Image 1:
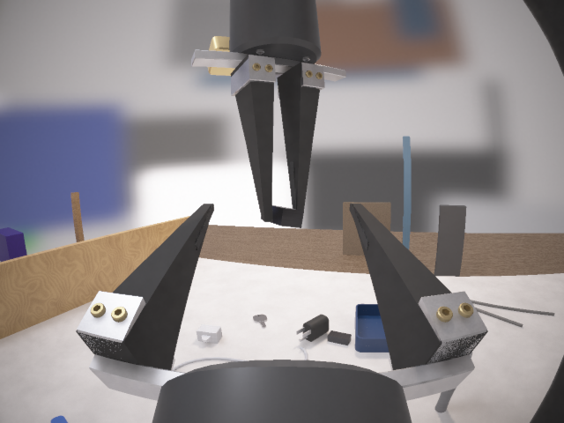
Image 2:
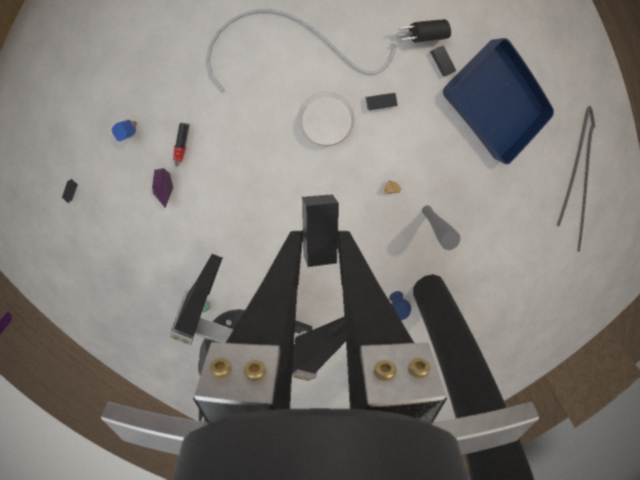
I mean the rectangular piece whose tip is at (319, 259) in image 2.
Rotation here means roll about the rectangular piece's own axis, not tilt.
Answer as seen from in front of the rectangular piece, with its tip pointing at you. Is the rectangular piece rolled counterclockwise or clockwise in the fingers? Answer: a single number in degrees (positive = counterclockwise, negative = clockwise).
-13
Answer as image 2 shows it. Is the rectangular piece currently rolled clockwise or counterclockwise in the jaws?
counterclockwise
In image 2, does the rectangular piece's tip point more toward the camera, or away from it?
away
